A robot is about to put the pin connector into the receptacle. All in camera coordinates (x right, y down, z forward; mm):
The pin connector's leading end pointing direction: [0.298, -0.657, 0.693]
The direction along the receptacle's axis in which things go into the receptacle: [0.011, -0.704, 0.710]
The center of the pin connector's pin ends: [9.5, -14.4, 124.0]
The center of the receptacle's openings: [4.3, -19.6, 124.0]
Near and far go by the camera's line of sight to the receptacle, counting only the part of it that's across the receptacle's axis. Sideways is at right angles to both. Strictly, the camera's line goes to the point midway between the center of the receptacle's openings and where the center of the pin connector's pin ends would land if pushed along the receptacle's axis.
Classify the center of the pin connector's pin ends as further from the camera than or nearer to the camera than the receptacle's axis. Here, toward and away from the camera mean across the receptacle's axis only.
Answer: Further

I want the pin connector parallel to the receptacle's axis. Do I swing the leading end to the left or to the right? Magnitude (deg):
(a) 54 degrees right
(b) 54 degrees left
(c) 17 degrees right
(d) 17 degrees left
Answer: d

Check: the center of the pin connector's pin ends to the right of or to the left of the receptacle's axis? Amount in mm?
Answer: Right, 5.0 mm

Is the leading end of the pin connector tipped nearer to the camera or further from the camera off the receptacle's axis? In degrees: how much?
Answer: Further, 3 degrees
